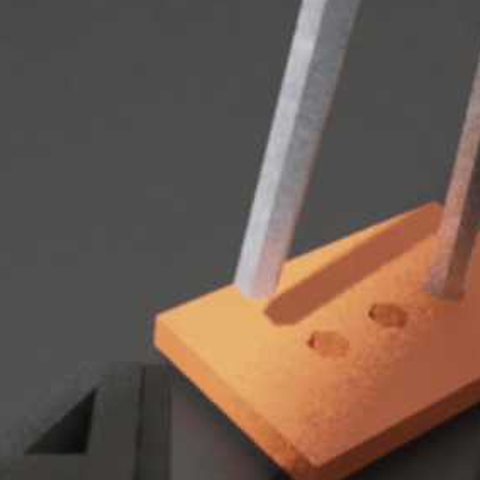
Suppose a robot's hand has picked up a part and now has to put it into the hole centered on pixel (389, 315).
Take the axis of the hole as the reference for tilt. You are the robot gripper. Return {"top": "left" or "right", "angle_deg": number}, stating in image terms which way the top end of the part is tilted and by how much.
{"top": "right", "angle_deg": 6}
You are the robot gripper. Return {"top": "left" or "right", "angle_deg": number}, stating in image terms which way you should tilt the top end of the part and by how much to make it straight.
{"top": "left", "angle_deg": 6}
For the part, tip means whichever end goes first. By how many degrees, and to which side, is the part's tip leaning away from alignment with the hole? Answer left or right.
6 degrees, left
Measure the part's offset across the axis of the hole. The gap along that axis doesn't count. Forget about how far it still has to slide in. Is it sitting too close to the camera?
Yes
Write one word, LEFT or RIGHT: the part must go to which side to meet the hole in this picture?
RIGHT
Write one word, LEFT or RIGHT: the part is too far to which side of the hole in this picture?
LEFT
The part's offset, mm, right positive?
-15 mm
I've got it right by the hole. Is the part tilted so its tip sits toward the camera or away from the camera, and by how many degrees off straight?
Tip away from the camera, 10°
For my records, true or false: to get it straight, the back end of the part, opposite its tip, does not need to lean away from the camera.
False
